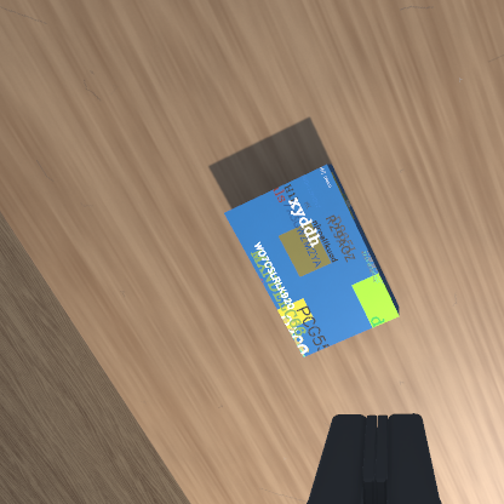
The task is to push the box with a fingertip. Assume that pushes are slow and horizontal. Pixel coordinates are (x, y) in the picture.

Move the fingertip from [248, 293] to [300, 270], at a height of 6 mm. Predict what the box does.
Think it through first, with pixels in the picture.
In the picture, it goes mostly right.
The center of mass is at [317, 262].
The push's line passes through the center of mass.
Pushing right, through the center of mass, slides it with almost no turn.
Answer: It slides along with almost no turn.
